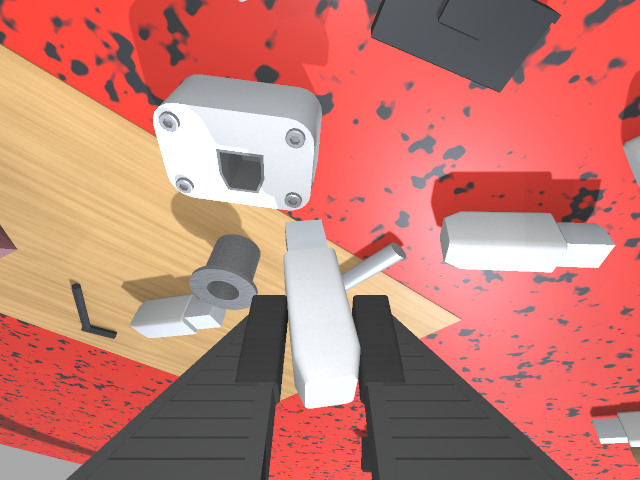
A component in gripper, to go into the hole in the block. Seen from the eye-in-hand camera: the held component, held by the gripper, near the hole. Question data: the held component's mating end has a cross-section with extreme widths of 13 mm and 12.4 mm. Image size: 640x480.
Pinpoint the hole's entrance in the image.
(241, 172)
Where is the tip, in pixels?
(303, 234)
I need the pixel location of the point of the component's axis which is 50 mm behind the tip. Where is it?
(326, 371)
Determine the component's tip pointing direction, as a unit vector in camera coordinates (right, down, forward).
[-0.15, -0.66, 0.73]
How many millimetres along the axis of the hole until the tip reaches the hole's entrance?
4 mm
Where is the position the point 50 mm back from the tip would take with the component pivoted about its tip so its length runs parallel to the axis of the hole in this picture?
(273, 377)
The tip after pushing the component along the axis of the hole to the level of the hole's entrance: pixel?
(304, 226)
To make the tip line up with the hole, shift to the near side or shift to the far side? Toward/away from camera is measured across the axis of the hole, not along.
Near side
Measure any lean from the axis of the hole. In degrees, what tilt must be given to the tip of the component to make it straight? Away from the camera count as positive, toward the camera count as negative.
-8.0°
